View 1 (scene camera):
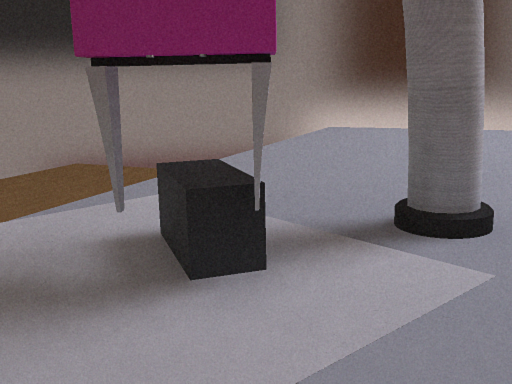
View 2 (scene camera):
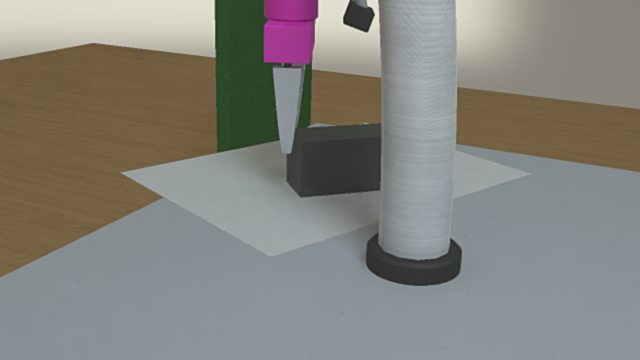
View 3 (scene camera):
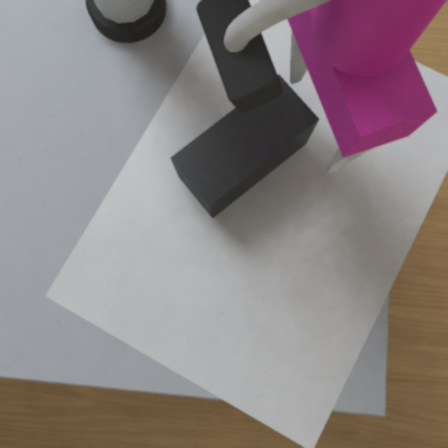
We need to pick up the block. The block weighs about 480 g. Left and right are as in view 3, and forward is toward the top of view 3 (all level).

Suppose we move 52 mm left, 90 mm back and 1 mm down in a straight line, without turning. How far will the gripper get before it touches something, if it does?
About 7 mm
